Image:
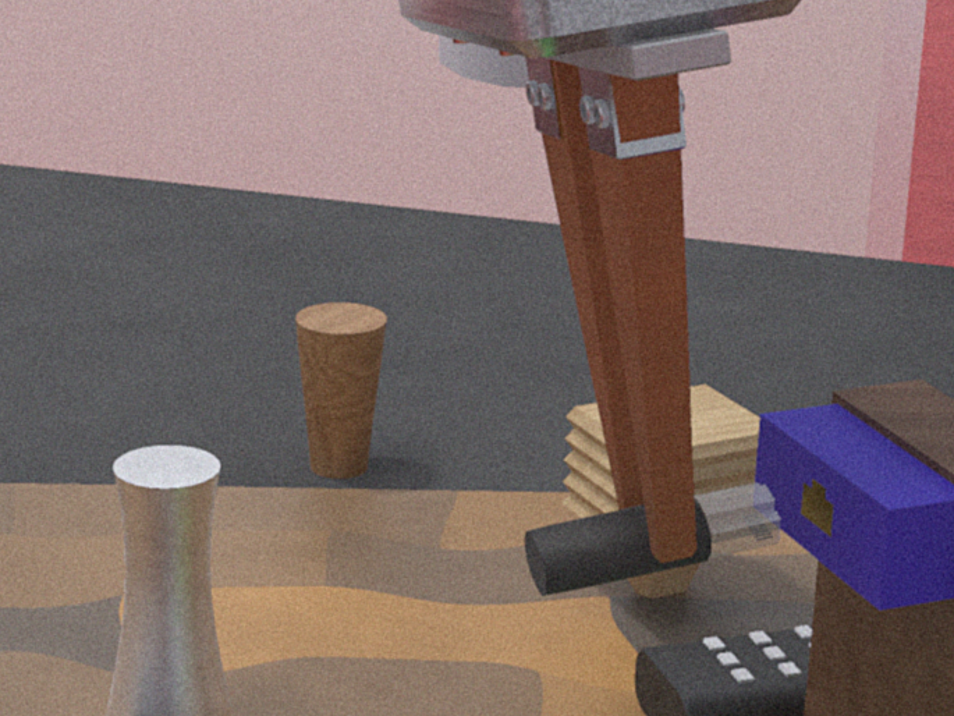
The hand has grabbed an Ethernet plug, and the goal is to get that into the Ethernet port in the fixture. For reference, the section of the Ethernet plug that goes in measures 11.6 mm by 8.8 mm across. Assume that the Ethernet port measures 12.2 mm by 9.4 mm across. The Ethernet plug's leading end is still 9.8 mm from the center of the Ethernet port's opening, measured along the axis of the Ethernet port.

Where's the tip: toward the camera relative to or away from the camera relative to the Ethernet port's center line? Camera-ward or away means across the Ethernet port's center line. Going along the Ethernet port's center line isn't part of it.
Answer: away
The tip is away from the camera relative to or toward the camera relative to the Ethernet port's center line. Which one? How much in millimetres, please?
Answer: away, 2 mm
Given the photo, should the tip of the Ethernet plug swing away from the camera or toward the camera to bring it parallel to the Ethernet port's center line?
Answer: away
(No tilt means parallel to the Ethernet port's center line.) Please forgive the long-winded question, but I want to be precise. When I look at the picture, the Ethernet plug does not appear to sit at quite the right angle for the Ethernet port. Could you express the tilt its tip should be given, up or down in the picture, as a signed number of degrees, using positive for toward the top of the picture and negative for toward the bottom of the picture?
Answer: -4°
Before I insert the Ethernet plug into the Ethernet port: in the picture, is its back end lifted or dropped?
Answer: Dropped
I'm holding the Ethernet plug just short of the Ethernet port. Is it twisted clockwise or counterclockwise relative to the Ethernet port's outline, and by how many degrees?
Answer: Clockwise, 16 degrees.
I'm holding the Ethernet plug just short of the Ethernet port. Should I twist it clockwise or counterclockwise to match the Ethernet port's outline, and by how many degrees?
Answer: Counterclockwise, 16 degrees.
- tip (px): (769, 512)
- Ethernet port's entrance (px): (817, 509)
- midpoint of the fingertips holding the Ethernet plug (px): (659, 546)
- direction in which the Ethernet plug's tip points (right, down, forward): [0.96, -0.18, 0.20]
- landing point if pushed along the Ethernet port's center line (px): (811, 506)
